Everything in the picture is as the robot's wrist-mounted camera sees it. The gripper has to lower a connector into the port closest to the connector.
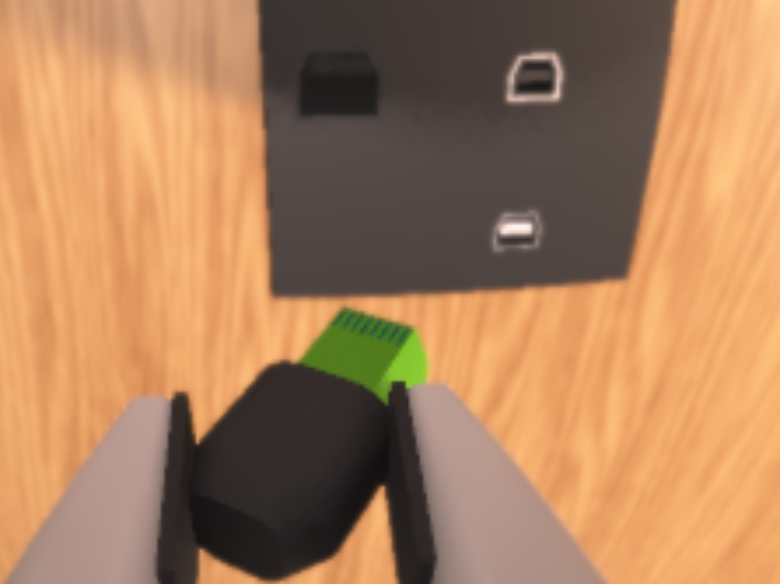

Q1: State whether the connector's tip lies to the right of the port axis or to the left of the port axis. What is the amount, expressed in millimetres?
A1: 2.5 mm right
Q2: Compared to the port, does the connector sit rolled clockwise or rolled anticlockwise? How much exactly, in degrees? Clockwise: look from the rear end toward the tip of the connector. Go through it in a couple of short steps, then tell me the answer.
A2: Across its tip, its midline runs from (327, 336) to (429, 366)
Matched to the port, that would run from (327, 335) to (429, 367)
So it's rolled about 0°
Answer: 0 deg
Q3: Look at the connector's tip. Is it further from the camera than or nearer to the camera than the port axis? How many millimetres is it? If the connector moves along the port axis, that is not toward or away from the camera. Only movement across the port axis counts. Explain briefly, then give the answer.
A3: Tip at (377, 351), port at (338, 84)
Gap along the axis ≈ 60.2 mm
Pushed straight in, it lands at (355, 118)
Its miss has a component of 35.6 px further from the camera
Scale that way ≈ 4.88 px/mm
Offset = 35.6 / 4.88 = 7.3 mm
Answer: 7.3 mm further
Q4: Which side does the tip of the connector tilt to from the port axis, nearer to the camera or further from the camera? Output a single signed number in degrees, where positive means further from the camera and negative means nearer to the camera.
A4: 5
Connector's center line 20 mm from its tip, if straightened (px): (387, 477)
